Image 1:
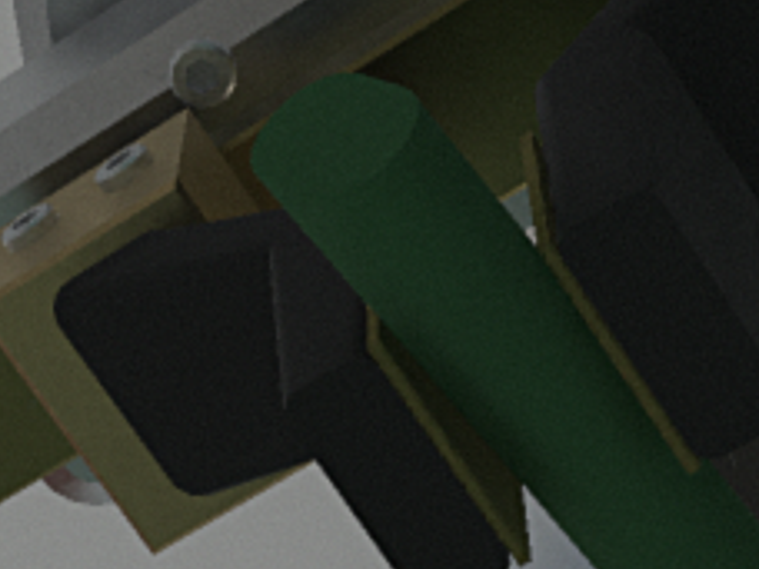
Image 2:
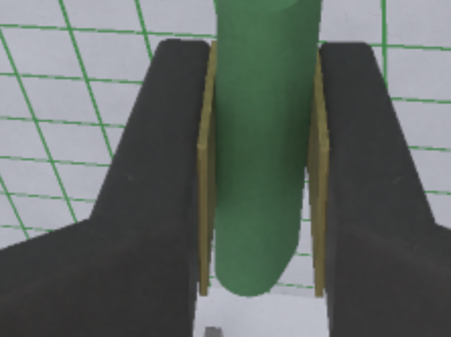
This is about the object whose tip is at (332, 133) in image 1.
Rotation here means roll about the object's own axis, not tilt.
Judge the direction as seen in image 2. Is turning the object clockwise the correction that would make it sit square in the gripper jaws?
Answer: No
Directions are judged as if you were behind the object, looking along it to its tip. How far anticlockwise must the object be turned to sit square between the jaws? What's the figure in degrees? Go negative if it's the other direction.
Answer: 29
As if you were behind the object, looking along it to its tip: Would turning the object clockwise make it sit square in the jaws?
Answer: No
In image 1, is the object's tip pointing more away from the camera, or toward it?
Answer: Toward
